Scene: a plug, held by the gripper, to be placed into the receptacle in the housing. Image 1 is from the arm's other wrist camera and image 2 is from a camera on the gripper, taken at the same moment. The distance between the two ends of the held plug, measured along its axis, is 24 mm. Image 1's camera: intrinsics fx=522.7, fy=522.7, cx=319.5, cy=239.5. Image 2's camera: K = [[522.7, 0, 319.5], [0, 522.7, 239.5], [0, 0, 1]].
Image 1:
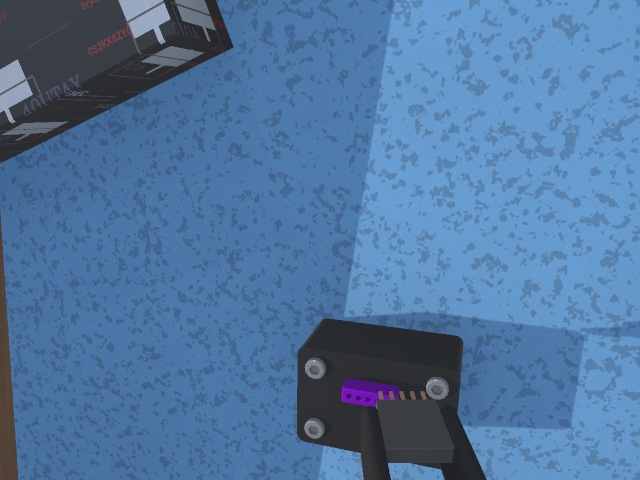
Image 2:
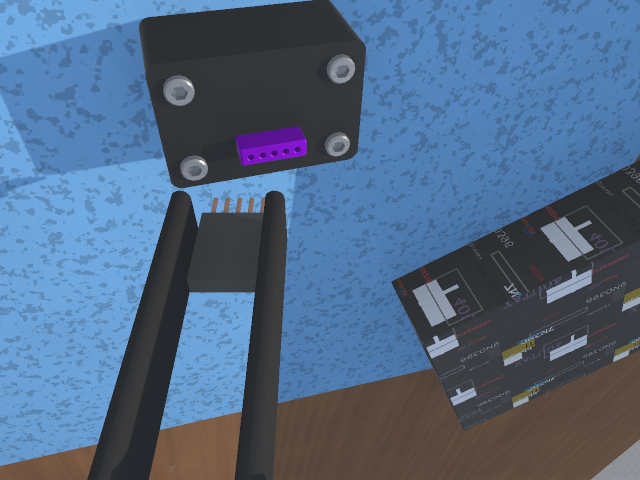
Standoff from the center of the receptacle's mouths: 4.9 mm
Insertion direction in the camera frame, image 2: [-0.29, -0.69, 0.66]
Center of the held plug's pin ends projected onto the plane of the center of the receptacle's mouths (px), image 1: (404, 382)
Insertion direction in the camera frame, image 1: [0.29, -0.23, 0.93]
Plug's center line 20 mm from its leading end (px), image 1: (416, 443)
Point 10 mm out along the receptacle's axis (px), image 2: (285, 182)
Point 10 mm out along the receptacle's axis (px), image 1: (359, 421)
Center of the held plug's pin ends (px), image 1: (401, 392)
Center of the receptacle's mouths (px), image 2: (274, 153)
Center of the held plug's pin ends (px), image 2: (240, 199)
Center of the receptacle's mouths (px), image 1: (368, 399)
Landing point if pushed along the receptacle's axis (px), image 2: (235, 184)
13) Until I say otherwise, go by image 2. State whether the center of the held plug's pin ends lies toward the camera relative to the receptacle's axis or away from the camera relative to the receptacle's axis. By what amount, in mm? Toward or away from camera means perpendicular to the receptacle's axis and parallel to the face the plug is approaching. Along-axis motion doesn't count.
Away, 4.7 mm
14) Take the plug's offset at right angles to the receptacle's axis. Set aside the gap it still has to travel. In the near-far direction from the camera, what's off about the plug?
It's too far from the camera.
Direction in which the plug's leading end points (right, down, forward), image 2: [0.00, -0.72, 0.69]
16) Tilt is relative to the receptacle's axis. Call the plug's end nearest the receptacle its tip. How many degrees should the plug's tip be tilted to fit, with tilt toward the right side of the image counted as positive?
-17°
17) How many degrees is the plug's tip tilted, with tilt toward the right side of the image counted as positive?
17°
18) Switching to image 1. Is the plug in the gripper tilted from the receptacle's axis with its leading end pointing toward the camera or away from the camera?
Away
